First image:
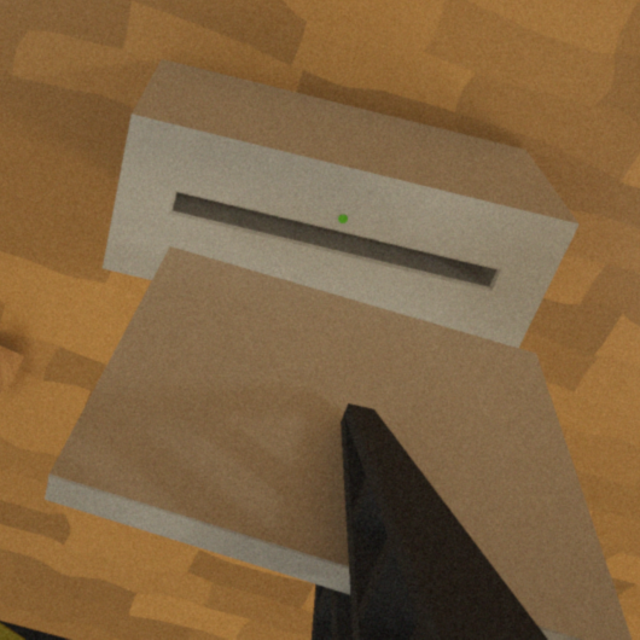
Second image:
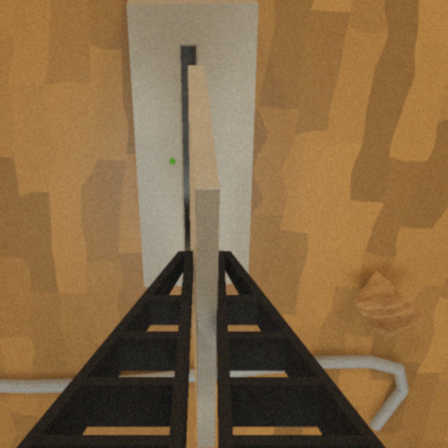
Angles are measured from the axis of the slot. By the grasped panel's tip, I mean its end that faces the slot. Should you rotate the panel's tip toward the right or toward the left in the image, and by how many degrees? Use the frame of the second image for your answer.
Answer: Toward the left, 2°

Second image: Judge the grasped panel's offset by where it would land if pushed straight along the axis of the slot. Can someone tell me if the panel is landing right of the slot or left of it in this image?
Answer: It's landing right of it.

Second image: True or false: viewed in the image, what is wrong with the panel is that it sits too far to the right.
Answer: True

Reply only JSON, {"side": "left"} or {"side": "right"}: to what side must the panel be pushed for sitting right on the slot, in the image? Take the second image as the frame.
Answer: {"side": "left"}

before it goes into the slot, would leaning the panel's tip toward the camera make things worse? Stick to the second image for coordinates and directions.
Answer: yes

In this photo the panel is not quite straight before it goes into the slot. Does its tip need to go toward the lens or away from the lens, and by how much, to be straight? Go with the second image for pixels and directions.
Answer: Away from the lens, 6°

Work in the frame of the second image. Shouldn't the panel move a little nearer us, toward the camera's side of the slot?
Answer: No
